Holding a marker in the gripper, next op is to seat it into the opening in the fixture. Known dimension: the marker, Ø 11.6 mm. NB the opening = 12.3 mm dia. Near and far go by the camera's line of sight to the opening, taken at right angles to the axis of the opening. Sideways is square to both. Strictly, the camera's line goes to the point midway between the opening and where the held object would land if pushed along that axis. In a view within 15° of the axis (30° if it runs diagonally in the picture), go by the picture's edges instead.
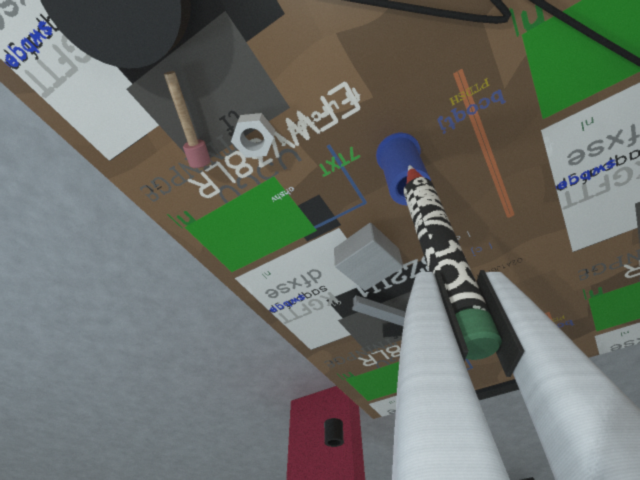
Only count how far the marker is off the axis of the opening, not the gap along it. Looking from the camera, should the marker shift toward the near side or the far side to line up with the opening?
Far side

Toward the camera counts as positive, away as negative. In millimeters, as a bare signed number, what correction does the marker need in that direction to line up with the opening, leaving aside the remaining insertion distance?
-17.5
